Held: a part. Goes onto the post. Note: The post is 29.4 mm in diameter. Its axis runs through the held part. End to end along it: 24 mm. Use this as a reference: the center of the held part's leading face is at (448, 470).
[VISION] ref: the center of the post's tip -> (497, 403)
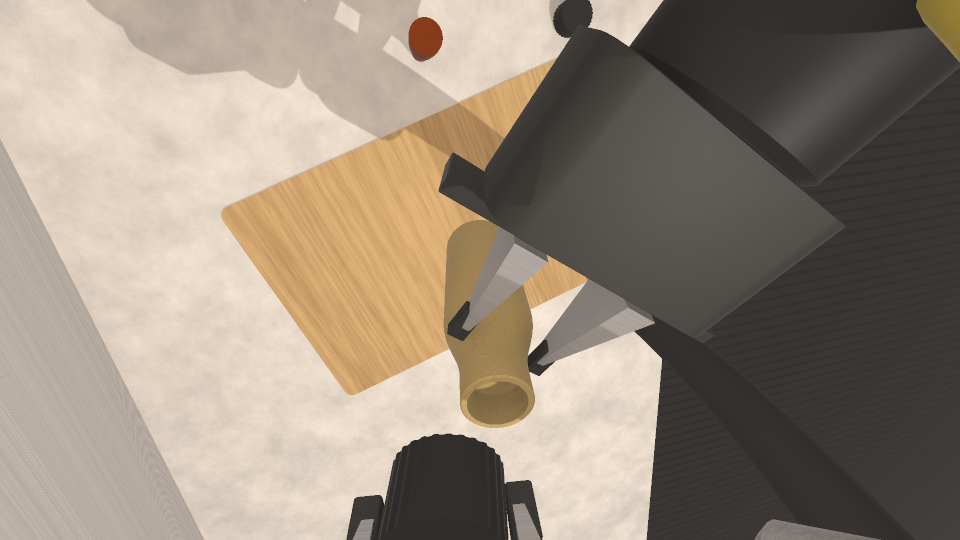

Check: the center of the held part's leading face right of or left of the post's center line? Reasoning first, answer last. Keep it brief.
Leading end at (448, 470), post at (497, 403)
Gap along the axis ≈ 26.8 mm
Pushed straight on, it lands at (449, 404)
Its miss has a component of 48.3 px left
Scale that way ≈ 2.59 px/mm
Offset = 48.3 / 2.59 = 18.6 mm
=> Left
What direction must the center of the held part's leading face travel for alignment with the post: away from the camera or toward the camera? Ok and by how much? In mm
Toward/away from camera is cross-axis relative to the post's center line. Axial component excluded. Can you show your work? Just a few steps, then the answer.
Leading end at (448, 470), post at (497, 403)
Gap along the axis ≈ 26.8 mm
Pushed straight on, it lands at (449, 404)
Its miss has a component of 2.6 px toward the camera
Scale that way ≈ 1.8 px/mm
Offset = 2.6 / 1.8 = 1.4 mm
=> Away, 1.4 mm
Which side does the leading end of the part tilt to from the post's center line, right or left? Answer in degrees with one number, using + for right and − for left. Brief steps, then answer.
Leading end at (448, 470)
20 mm back along its center line: (444, 537)
If it were straight, that would be at (447, 537)
The difference has a component of 3.3 px left
At about 3.6 px/mm, that's 3.3 / 3.6 = 0.9 mm
Its back end leans asin(0.9 / 20) = 3° that way, so its leading end points right
=> 3
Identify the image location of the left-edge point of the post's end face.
(461, 406)
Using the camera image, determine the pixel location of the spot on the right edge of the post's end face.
(533, 401)
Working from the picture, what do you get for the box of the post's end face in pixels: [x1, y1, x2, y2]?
[461, 377, 533, 428]
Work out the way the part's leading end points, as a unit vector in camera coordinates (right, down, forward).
[-0.01, -0.49, 0.87]
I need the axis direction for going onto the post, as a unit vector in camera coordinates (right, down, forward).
[-0.05, -0.49, 0.87]
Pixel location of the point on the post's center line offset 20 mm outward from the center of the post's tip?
(503, 450)
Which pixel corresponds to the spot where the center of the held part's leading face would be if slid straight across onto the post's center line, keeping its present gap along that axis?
(505, 468)
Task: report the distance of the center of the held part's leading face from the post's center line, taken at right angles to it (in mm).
18.7 mm
